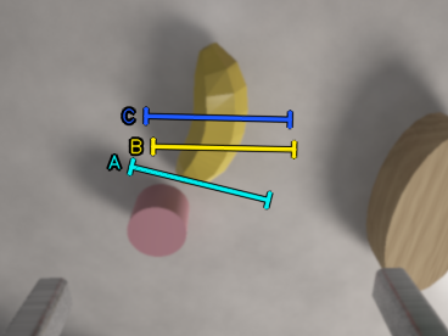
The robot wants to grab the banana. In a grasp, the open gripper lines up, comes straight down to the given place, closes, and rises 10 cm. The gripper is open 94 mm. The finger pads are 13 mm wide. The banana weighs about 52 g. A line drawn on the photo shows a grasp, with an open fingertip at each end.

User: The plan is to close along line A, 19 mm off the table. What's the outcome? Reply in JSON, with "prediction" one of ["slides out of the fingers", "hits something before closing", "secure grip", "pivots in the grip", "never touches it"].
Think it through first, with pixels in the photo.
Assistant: Open fingertips: [131, 166] and [268, 200]
Way in: clear.
The fingers overlap it by 6 mm from their tips.
They meet a corner or a slope.
That's too steep for friction to hold.
Answer: {"prediction": "slides out of the fingers"}
